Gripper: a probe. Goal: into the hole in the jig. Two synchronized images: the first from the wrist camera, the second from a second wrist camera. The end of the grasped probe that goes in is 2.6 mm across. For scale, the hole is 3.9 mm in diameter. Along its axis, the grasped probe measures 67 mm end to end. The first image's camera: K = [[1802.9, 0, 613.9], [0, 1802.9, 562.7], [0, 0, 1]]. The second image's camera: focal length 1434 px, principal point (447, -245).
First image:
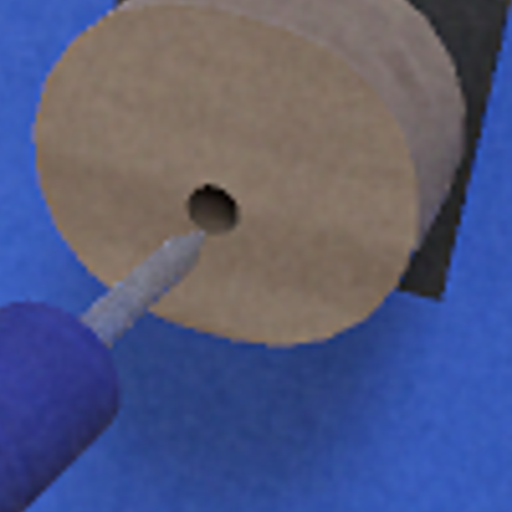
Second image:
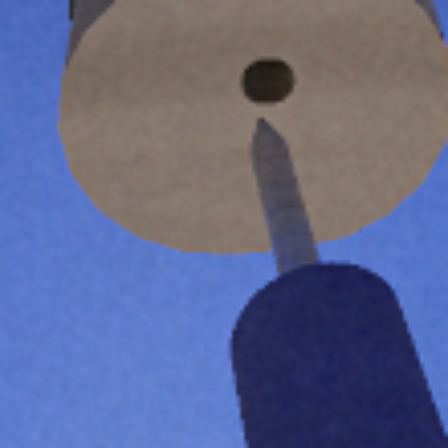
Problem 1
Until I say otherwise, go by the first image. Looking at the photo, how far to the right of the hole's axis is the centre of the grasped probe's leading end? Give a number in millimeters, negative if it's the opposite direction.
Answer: +0.7
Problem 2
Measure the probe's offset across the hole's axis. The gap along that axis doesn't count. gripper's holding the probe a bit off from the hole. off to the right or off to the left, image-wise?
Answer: to the right
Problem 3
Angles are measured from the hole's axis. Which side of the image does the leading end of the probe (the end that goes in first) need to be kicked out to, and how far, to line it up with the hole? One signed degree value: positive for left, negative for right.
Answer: 6.4°
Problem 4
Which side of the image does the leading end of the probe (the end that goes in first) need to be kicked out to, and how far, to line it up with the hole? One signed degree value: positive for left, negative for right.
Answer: 6.4°
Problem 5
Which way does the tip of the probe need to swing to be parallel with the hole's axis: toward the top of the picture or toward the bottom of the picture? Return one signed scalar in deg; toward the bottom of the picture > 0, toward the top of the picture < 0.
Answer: +0.7
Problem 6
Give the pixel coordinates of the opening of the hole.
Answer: (213, 210)
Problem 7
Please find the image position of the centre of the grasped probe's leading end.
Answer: (203, 233)
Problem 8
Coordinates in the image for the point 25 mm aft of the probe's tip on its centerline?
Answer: (30, 388)
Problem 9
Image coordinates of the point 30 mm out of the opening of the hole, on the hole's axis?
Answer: (59, 390)
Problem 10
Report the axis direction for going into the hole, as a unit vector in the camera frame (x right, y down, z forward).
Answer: [0.12, -0.52, 0.84]
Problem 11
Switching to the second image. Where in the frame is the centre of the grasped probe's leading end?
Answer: (260, 119)
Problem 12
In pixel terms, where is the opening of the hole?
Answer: (268, 81)
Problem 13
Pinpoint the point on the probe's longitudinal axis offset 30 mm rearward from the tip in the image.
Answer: (342, 431)
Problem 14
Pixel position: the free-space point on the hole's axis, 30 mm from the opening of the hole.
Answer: (289, 389)
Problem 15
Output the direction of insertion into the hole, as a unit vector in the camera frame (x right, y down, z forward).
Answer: [-0.15, -0.33, 0.93]
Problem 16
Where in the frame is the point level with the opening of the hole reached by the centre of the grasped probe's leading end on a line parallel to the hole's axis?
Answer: (258, 84)
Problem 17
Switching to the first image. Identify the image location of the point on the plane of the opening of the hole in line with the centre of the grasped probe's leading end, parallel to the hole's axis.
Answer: (222, 211)
